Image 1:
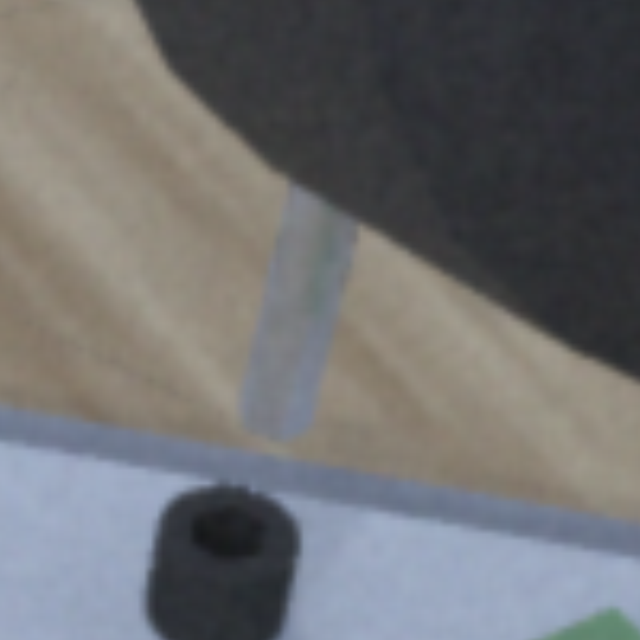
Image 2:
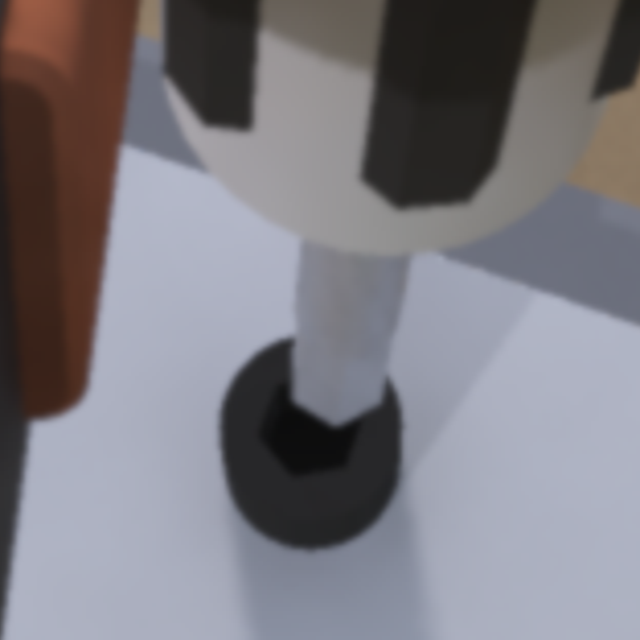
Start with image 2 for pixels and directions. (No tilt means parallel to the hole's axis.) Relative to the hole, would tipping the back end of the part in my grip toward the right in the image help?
No

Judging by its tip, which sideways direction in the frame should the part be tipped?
Right

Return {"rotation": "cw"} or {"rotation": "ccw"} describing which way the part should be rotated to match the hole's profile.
{"rotation": "cw"}

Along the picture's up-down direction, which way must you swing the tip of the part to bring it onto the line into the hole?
Upward

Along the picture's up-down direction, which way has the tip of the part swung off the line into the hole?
Downward

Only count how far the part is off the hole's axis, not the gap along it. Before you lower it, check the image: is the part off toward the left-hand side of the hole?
No

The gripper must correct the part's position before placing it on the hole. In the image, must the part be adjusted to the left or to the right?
To the left

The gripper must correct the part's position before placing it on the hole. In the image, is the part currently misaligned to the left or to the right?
To the right
